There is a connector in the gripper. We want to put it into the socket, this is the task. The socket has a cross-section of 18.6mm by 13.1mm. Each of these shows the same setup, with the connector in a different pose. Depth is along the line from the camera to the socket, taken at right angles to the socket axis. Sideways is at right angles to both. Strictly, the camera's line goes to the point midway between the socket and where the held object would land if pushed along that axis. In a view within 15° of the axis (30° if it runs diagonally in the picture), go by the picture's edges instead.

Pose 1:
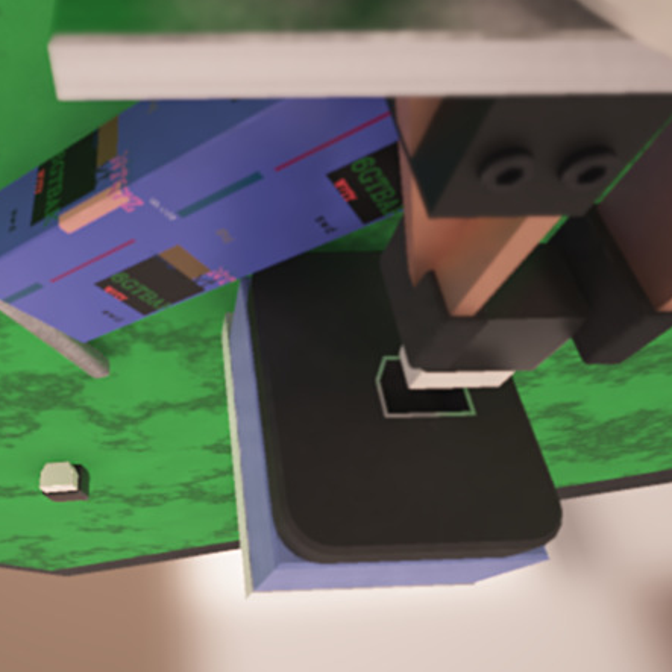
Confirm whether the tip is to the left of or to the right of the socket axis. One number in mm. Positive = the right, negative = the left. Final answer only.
0.0
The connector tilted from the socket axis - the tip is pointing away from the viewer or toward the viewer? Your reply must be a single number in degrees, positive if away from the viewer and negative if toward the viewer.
0

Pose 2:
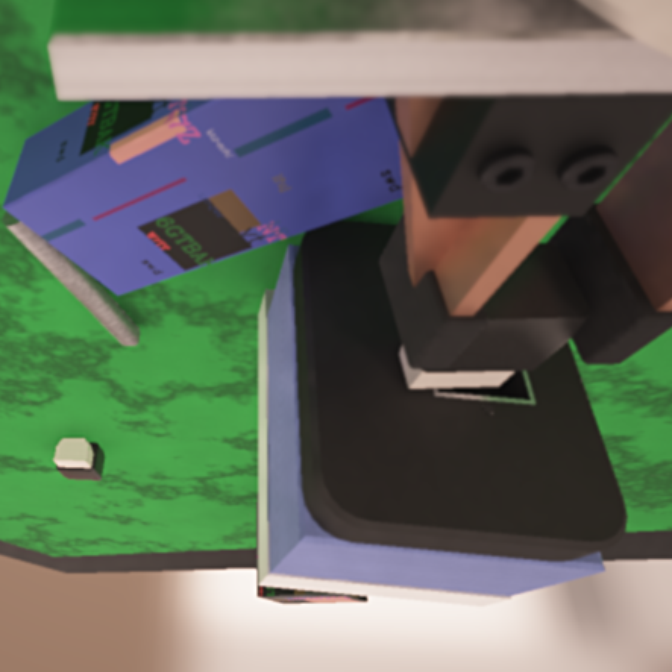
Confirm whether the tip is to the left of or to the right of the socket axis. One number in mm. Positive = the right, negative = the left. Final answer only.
-5.6
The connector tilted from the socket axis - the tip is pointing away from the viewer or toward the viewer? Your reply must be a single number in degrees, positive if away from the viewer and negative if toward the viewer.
1

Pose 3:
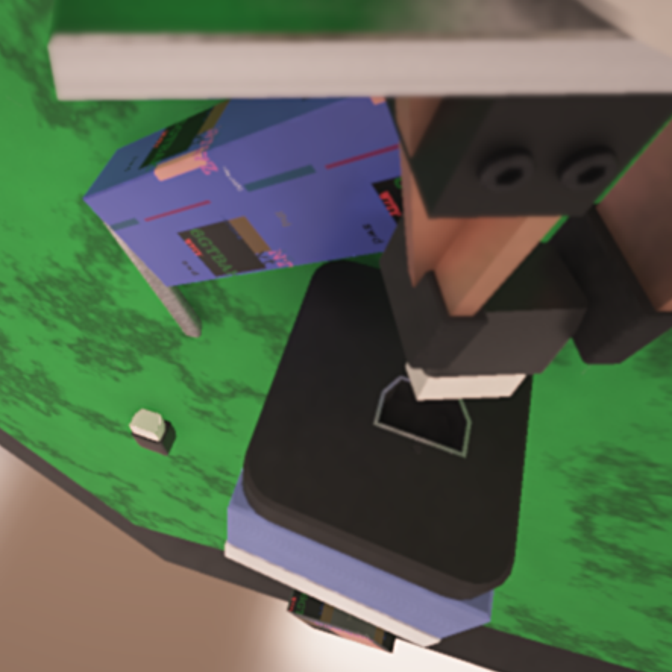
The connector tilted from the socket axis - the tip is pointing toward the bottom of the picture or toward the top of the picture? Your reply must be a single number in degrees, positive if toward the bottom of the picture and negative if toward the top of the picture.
5

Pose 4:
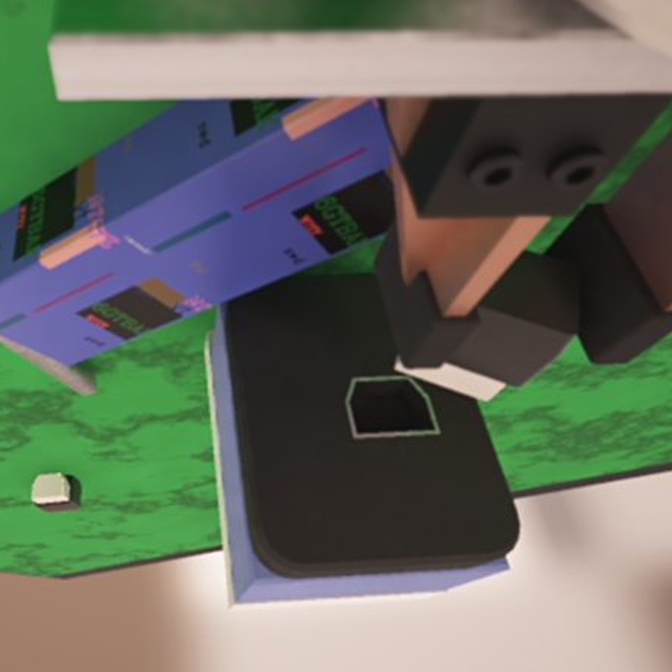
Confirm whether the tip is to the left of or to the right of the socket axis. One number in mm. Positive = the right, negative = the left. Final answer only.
2.5
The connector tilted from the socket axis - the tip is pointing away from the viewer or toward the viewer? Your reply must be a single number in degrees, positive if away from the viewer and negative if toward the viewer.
0
